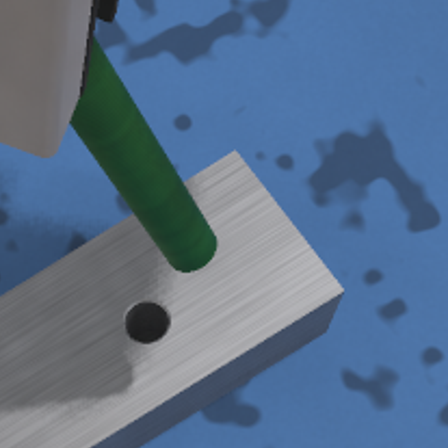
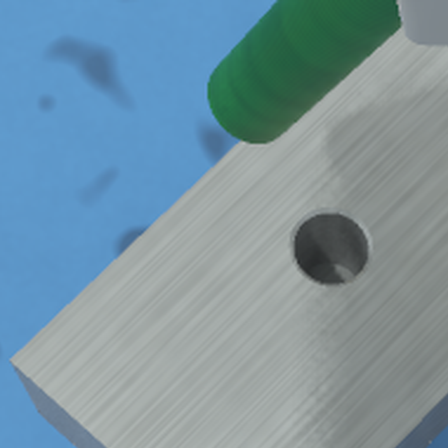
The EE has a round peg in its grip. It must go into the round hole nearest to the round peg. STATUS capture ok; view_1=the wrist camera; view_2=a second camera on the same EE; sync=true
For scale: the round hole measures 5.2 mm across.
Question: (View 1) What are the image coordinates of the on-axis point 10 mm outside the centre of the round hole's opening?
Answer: [144, 287]
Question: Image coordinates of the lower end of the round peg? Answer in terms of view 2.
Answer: [250, 100]
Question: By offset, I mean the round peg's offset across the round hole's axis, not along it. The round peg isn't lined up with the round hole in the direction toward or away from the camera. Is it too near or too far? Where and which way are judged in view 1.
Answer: Too near
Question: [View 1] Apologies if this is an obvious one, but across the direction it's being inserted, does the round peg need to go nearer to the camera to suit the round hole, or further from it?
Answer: further
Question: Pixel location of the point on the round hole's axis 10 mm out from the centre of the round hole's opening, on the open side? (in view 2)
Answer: [334, 188]
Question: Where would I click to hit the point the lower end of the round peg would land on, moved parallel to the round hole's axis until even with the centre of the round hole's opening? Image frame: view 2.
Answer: [257, 243]
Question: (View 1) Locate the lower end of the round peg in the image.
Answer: [192, 249]
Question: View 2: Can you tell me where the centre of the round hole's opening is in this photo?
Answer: [331, 246]
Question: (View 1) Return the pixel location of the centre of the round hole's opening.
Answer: [146, 321]
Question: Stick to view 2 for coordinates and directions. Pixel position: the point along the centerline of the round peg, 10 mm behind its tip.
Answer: [321, 29]
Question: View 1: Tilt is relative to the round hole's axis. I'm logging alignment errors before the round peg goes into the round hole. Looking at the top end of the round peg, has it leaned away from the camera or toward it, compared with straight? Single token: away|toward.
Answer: away
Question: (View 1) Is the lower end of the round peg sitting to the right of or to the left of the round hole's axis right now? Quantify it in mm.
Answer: right, 4.8 mm
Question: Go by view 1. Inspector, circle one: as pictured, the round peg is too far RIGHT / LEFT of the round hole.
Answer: Right
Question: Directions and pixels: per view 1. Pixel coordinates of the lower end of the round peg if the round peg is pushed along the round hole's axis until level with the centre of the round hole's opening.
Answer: [187, 330]
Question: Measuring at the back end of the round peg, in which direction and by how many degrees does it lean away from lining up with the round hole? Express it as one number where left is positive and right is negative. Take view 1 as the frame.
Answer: +21°
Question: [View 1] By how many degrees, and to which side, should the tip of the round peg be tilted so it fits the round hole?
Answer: 21° to the left
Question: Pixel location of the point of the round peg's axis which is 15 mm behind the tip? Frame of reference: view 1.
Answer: [130, 155]
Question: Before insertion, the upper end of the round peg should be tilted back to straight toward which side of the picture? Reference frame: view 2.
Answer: Left
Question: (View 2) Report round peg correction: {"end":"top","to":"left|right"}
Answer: {"end":"top","to":"left"}
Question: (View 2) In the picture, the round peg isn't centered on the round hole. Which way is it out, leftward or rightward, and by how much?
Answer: Leftward, 5.0 mm
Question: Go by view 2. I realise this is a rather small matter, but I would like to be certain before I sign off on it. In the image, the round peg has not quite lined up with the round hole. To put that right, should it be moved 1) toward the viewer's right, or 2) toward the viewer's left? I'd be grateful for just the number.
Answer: 1
